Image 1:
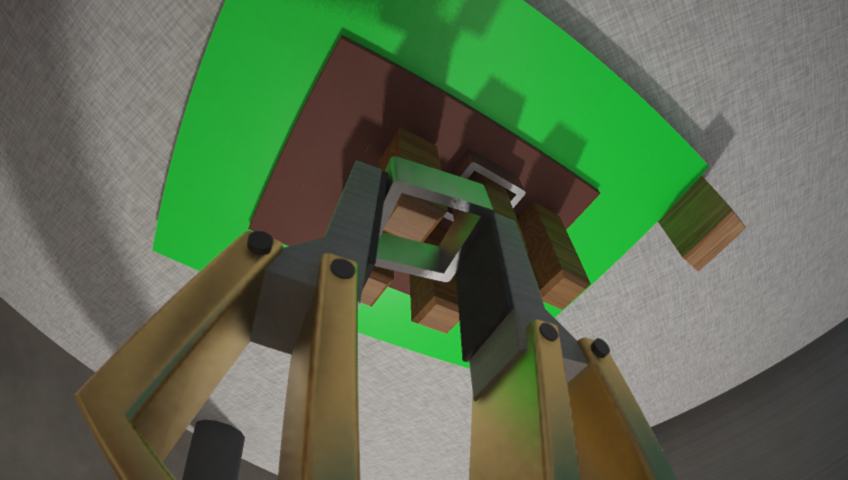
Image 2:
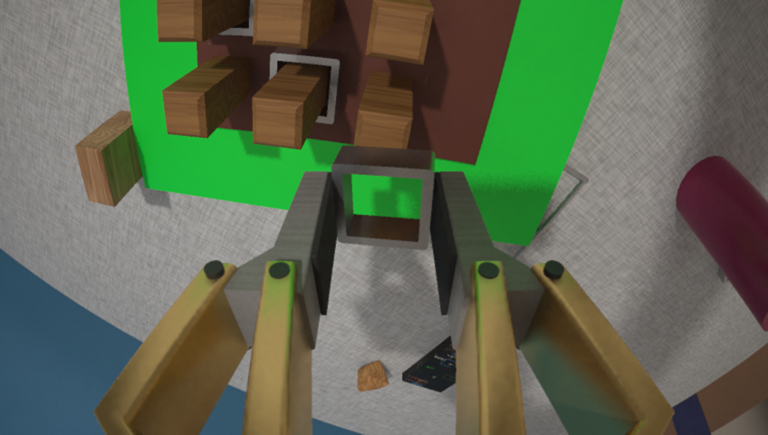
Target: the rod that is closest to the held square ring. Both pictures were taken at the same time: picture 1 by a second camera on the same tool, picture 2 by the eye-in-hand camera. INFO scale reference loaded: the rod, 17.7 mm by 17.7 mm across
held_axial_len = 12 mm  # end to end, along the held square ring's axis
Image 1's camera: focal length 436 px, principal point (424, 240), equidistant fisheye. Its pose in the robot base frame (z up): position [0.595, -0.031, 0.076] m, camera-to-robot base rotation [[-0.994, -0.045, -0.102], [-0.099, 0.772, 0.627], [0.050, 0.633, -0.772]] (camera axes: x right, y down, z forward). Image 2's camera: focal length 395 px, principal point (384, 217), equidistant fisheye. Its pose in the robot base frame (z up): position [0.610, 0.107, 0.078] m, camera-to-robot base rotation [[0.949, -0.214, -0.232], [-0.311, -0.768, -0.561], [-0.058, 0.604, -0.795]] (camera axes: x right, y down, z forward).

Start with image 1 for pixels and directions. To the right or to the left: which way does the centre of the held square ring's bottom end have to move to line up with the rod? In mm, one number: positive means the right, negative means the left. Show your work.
Leading end at (419, 209), rod at (410, 222)
Gap along the axis ≈ 9.8 mm
Pushed straight on, it lands at (418, 191)
Its miss has a component of 9.4 px to the right
Scale that way ≈ 3.13 px/mm
Offset = 9.4 / 3.13 = 3.0 mm
Final answer: -3.0
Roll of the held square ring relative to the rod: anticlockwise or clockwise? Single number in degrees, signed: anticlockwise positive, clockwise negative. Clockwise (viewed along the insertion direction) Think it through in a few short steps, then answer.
Across its leading end, its midline runs from (373, 196) to (463, 222)
Matched to the rod, that would run from (376, 191) to (459, 227)
So it's rolled about 8° anticlockwise
Final answer: 8
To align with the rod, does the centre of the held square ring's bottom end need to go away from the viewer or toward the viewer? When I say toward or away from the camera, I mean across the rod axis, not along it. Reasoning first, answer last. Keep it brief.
Image 1: leading end at (419, 209), rod at (410, 222)
Image 2: leading end at (387, 187), rod at (381, 140)
Let g be the gap along the axis, d the offset away from image 1's camera, and s the offset to the right in image 1
s ≈ 3.0 mm
In image 1 it looks -3.6 mm out along the axis: 0.6 g + 0.8 d - 0.01 s = -3.6
In image 2 it looks 14.7 mm out along the axis: 0.44 g - 0.75 d + 0.49 s = 14.7
Solving: g = 9.9 mm, d = -11.9 mm
Final answer: away
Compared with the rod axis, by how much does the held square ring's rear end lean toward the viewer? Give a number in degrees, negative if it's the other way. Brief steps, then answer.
If it were straight, the held square ring would be seen about 35° from end-on
It's seen about 38° from end-on
Its rear end leans 38 - 35 = 3° away from the viewer, so its leading end points toward the viewer
Final answer: -3
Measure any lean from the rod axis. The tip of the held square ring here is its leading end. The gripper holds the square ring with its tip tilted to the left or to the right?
The tip is tilted to the left.
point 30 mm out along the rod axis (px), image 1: (413, 288)
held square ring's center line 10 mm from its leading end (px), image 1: (423, 231)
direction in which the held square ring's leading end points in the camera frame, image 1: [-0.11, -0.66, 0.74]
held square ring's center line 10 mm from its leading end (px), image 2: (382, 205)
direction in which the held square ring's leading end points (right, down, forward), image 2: [0.13, -0.59, 0.79]
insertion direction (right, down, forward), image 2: [0.06, -0.60, 0.79]
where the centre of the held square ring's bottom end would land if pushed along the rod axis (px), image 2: (388, 172)
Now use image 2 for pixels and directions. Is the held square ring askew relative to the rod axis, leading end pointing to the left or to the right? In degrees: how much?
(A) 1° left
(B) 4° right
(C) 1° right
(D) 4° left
B
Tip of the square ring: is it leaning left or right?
Right.
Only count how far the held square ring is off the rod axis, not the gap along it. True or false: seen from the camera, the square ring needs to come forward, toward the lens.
True
